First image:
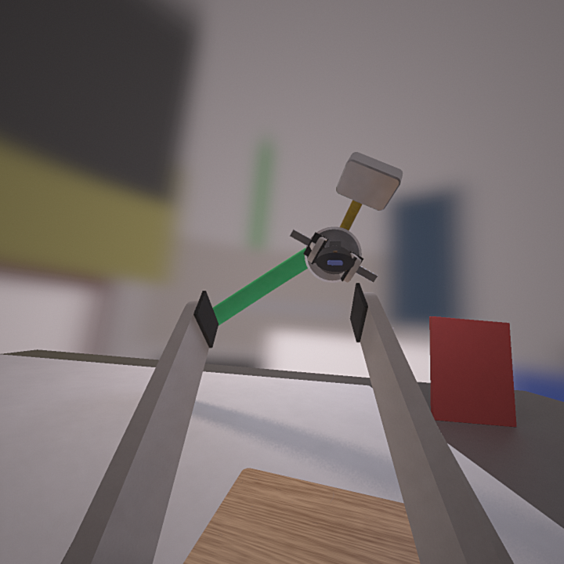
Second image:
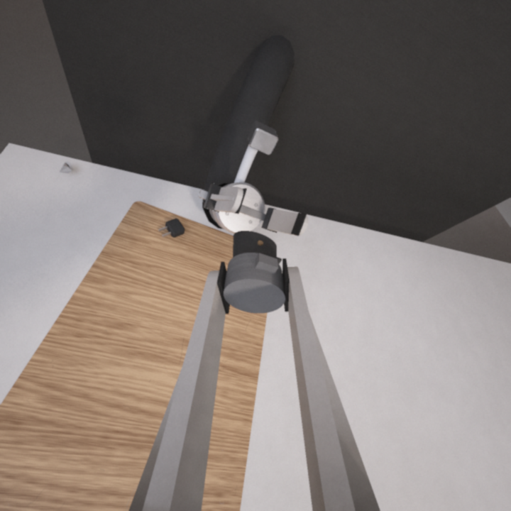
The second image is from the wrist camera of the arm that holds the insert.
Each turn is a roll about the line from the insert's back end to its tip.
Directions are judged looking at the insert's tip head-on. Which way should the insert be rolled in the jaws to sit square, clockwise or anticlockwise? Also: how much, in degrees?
27° clockwise
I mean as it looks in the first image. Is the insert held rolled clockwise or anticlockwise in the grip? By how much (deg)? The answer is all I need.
27° anticlockwise
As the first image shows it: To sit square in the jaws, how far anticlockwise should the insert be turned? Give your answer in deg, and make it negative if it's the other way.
-27
